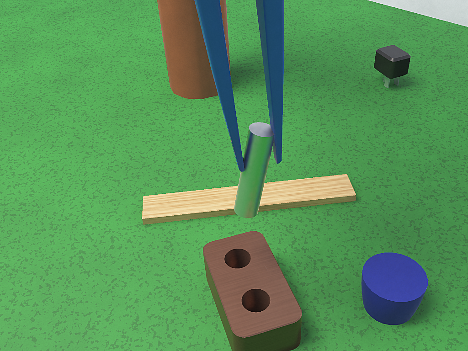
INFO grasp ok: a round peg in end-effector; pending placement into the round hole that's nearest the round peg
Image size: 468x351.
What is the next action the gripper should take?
Swing the round peg's top 11° to the left, pivoting on its tip. Move the round peg 7.3 mm to the left and 1.5 mm toward the viewer. Then slide it straight in.

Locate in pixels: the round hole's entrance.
(237, 258)

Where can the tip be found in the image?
(245, 210)

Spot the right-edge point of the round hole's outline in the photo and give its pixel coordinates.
(250, 257)

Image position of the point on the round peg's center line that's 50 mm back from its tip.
(259, 143)

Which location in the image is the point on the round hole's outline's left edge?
(224, 259)

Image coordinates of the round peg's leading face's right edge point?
(257, 211)

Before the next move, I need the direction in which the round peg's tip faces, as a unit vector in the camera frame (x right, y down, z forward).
[-0.14, 0.79, 0.59]

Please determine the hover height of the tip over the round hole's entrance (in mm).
42.3 mm

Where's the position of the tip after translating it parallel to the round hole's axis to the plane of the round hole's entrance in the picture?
(248, 256)
